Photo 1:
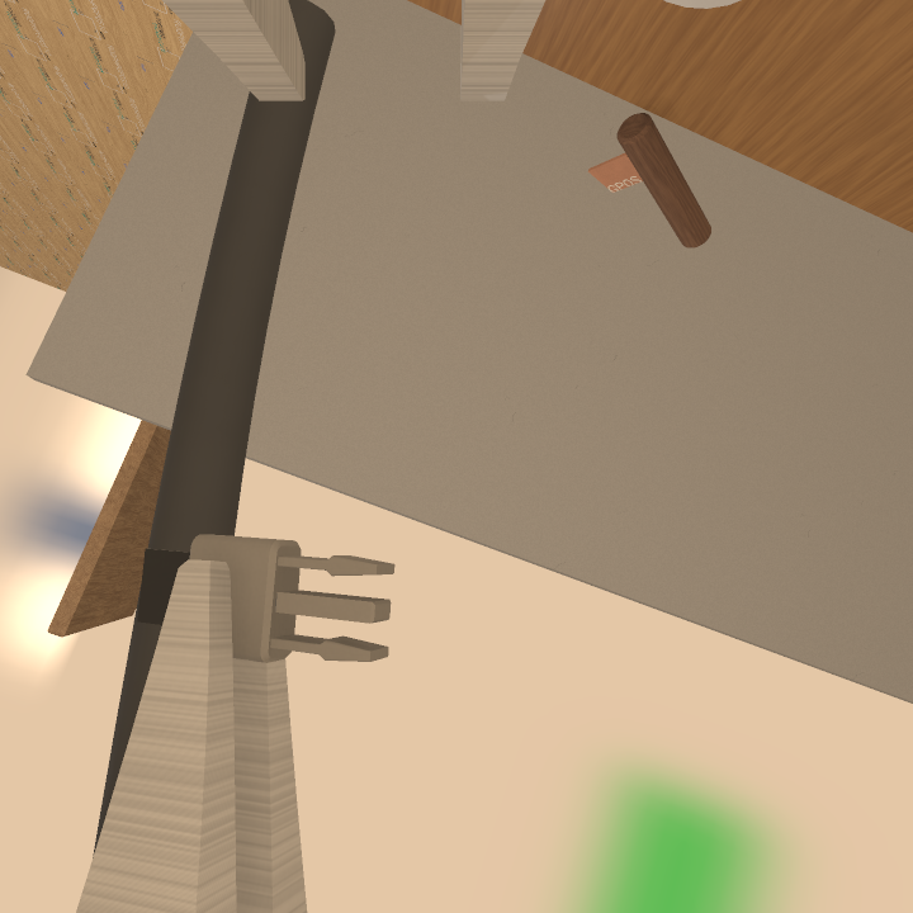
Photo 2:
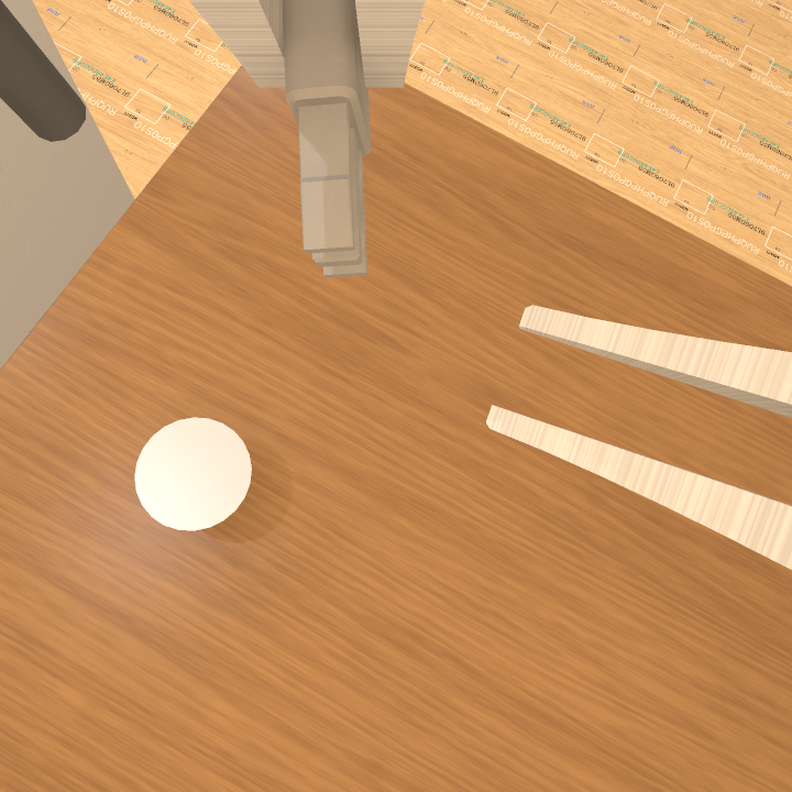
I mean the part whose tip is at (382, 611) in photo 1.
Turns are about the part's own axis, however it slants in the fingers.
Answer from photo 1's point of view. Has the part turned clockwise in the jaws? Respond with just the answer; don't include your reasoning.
no
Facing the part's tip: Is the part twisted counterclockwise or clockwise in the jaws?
counterclockwise
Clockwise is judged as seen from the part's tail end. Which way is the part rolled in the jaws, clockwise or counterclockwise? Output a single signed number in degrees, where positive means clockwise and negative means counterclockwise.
4.6
